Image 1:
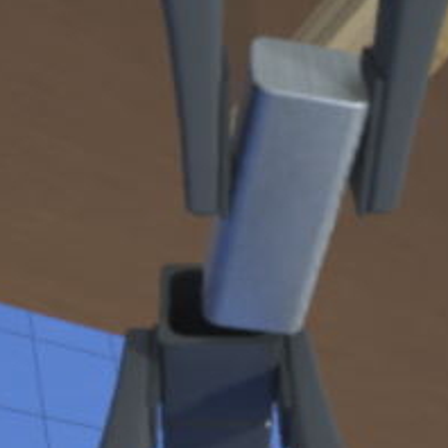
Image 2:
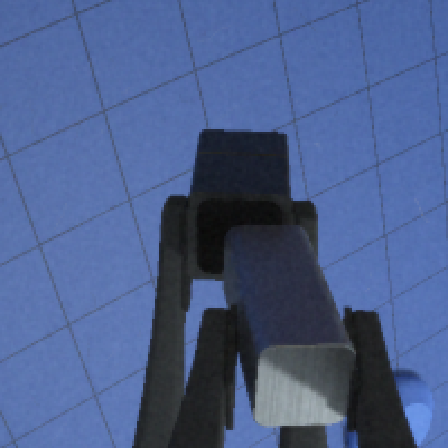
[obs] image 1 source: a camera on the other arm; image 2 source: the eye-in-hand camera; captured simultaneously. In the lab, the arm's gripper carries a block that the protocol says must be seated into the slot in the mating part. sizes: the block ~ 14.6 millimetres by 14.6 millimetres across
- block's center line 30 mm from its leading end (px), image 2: [294, 355]
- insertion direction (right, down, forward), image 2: [0.04, -0.60, 0.80]
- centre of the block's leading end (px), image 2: [264, 261]
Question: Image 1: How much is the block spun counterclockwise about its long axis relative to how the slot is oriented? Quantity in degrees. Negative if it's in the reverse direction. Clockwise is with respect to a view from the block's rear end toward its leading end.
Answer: -1
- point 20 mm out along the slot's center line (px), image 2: [235, 294]
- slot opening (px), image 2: [238, 238]
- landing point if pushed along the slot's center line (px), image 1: [250, 313]
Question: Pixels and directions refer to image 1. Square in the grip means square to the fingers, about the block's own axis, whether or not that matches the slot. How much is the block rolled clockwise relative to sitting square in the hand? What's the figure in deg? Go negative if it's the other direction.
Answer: 3
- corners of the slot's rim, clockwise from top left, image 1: [169, 269], [266, 269], [271, 337], [167, 336]
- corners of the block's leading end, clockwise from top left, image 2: [225, 225], [308, 224], [301, 295], [221, 296]
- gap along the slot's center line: 3.5 mm
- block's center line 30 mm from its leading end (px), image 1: [295, 125]
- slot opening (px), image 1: [218, 302]
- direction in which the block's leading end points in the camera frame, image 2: [-0.12, -0.60, 0.79]
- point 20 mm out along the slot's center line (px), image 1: [221, 195]
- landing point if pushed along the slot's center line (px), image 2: [264, 251]
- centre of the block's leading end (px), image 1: [251, 296]
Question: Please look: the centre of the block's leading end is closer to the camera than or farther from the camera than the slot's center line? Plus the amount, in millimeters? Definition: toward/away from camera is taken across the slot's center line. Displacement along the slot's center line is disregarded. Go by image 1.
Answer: closer, 2.3 mm
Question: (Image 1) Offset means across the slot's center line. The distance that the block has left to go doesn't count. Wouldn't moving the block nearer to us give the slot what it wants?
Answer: No
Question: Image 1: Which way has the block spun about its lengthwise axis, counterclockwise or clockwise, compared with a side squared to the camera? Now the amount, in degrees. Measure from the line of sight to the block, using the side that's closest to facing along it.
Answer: counterclockwise, 11°
